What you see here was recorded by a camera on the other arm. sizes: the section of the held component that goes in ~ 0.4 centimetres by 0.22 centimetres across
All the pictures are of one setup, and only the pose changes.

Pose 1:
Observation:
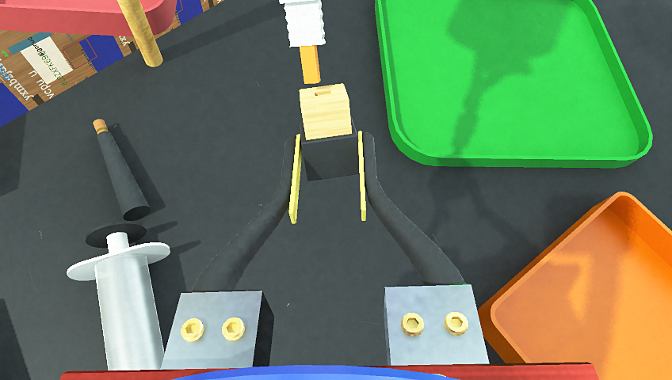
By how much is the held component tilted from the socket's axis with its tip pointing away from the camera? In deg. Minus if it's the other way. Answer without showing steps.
-8
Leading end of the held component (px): (312, 82)
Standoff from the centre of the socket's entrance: 3.3 mm

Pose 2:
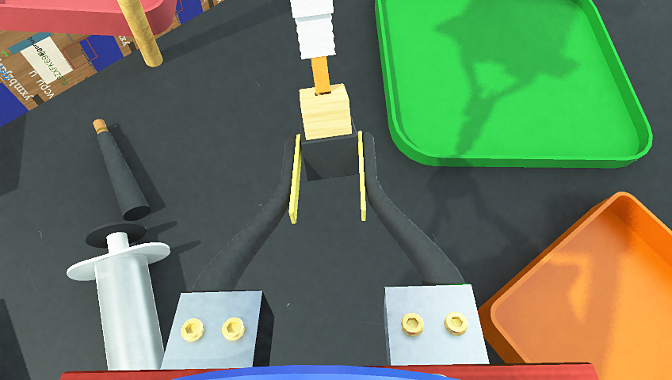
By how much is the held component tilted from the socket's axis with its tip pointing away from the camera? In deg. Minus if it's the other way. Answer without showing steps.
0
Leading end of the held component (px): (322, 90)
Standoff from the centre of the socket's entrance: 0.5 mm

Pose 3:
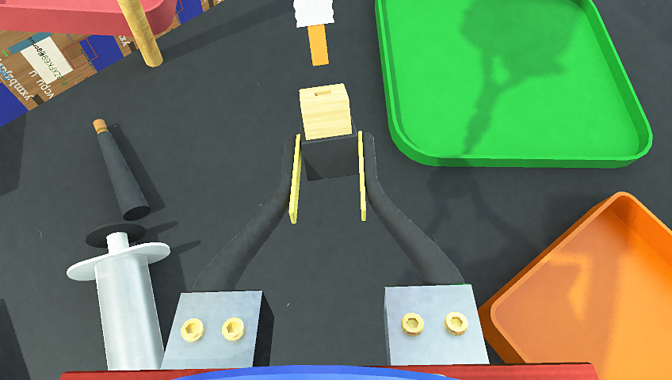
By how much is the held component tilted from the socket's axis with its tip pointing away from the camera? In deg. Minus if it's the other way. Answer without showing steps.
0
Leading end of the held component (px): (320, 63)
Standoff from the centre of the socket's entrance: 9.4 mm

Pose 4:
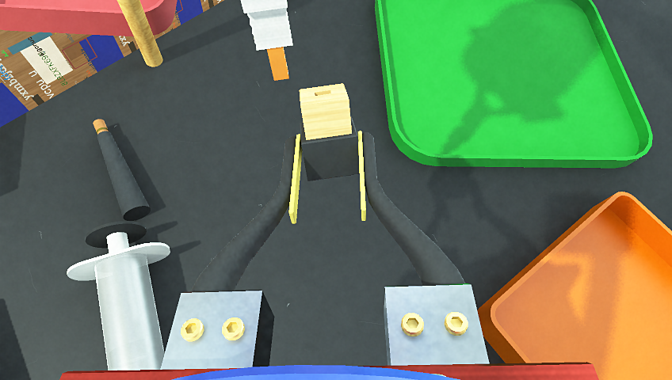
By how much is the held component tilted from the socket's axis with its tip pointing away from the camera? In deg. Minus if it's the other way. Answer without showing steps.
17
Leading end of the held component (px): (281, 77)
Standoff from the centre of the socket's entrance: 5.8 mm

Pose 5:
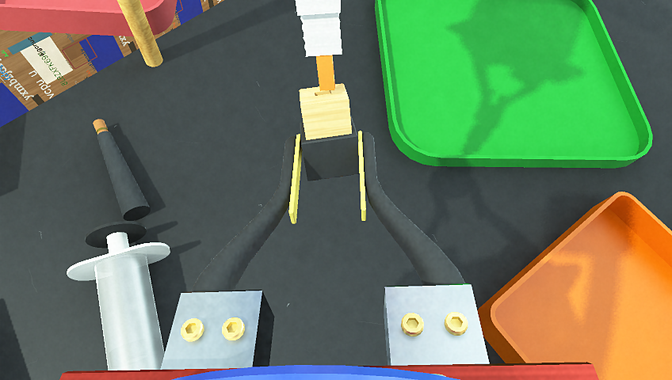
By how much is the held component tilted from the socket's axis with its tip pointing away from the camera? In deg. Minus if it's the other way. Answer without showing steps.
6
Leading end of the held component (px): (327, 88)
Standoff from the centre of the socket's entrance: 2.2 mm

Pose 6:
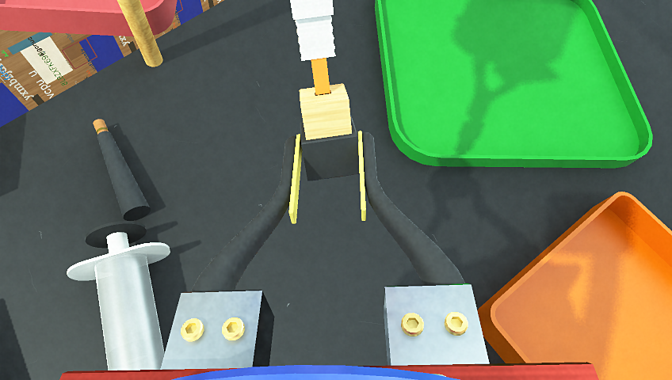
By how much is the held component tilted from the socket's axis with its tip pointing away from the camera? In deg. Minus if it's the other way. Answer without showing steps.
0
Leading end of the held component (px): (322, 92)
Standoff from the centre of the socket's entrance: 0.1 mm
